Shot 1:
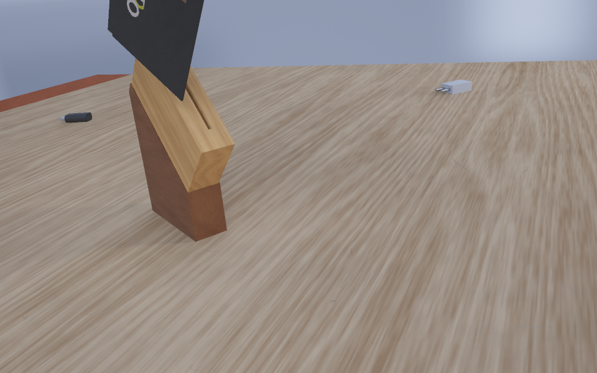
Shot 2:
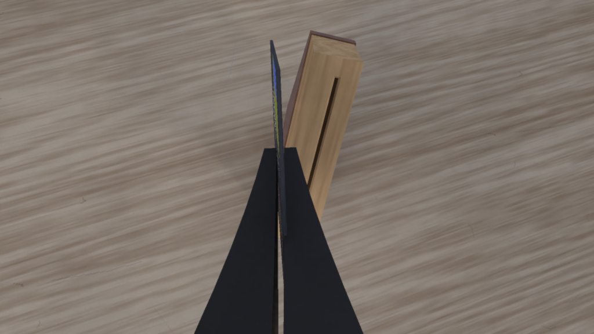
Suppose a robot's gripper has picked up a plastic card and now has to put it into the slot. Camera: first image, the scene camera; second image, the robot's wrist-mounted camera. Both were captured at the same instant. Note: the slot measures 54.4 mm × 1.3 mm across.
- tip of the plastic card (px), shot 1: [144, 65]
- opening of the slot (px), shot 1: [185, 85]
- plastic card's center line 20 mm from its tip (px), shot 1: [148, 30]
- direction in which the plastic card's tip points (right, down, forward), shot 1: [-0.31, 0.62, 0.73]
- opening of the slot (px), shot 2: [318, 149]
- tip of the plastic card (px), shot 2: [274, 120]
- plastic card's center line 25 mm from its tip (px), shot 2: [276, 137]
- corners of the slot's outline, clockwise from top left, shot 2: [334, 80], [337, 81], [303, 212], [300, 212]
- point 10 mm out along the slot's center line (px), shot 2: [319, 160]
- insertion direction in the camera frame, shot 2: [0.00, -0.38, 0.92]
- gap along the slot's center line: 7.5 mm
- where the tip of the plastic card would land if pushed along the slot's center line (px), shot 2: [275, 114]
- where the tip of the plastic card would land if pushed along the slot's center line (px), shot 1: [142, 76]
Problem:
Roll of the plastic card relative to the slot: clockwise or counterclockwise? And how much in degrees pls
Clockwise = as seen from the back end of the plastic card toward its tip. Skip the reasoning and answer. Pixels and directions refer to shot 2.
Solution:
15° counterclockwise
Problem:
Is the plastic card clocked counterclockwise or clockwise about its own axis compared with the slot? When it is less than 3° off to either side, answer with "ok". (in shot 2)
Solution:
counterclockwise
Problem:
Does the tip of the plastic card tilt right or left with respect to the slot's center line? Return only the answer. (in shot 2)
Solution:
left
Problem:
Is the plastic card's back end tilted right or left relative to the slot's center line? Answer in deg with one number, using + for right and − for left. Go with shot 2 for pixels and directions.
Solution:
+4
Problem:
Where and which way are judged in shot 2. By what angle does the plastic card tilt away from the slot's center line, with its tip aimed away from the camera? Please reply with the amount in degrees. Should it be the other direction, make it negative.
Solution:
+6
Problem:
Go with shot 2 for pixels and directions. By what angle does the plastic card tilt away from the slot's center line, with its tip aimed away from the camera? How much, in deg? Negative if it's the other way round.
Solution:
+6
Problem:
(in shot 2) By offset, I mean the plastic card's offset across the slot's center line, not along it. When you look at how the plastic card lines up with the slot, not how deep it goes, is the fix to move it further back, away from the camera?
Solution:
Yes
